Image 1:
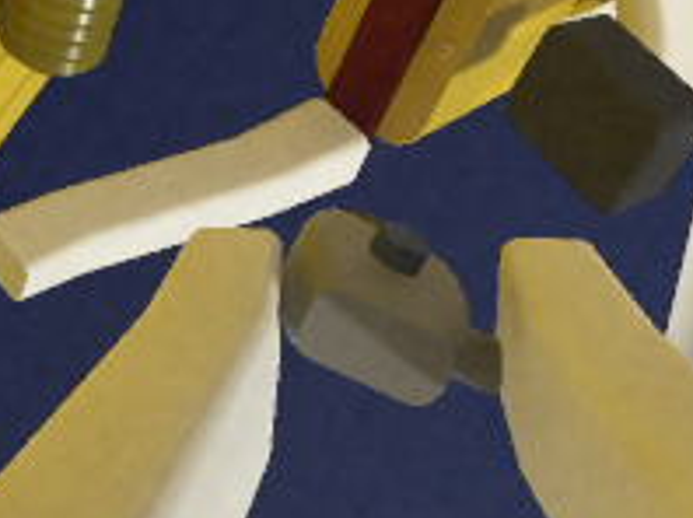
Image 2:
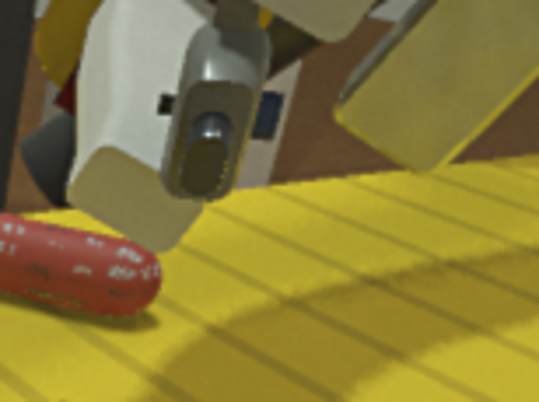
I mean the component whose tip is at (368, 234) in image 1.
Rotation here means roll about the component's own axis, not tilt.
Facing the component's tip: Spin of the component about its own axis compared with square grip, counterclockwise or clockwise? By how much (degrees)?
24 deg counterclockwise
